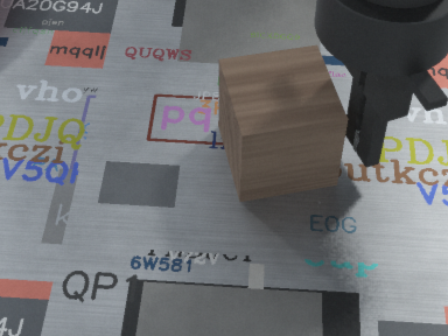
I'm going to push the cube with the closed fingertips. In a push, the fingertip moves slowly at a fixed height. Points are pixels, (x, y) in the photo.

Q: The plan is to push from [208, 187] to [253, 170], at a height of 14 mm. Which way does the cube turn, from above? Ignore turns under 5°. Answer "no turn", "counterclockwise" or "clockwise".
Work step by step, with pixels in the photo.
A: In the photo, it goes mostly right.
The center of mass is at [278, 122]. Projected to the push's height, it's at [277, 140].
The push's line passes below the center of mass.
Pushing right, below the center of mass, turns it counterclockwise.
Answer: counterclockwise
